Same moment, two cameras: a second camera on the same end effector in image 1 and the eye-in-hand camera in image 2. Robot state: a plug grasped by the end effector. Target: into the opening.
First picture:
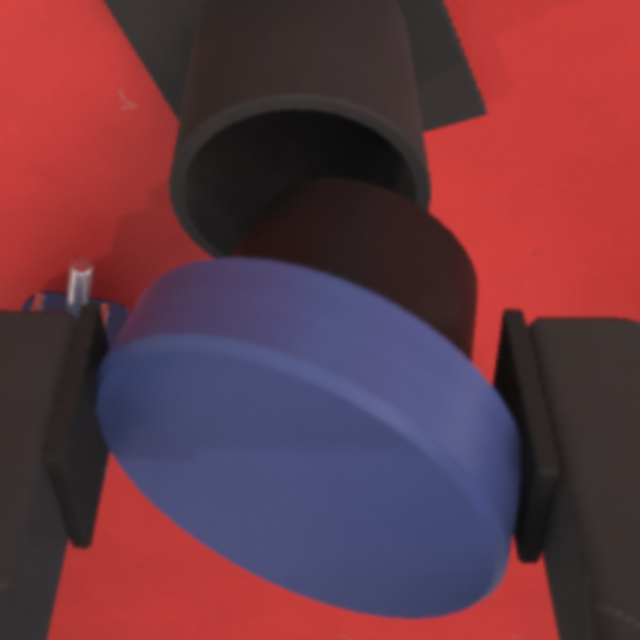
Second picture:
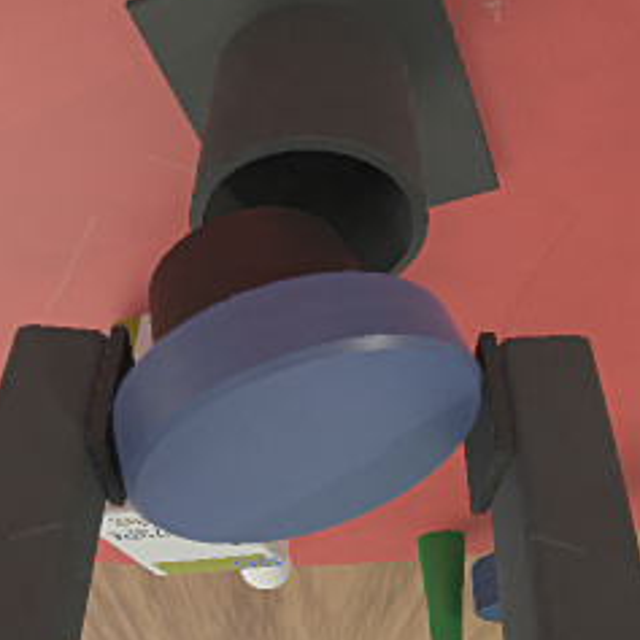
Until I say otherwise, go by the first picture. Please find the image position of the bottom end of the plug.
(363, 262)
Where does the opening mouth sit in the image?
(298, 198)
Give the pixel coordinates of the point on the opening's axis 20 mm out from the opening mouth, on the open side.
(297, 323)
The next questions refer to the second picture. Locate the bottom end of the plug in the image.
(248, 282)
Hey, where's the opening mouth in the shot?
(308, 230)
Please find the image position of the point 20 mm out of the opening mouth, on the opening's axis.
(306, 337)
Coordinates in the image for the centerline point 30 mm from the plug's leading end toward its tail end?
(314, 461)
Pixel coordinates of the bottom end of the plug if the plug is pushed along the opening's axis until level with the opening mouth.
(253, 227)
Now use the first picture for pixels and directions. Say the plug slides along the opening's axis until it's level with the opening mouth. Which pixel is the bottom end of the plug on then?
(359, 199)
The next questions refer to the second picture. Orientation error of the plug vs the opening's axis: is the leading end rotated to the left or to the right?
Left
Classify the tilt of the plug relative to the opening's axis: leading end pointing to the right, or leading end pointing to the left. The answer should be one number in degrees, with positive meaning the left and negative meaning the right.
19
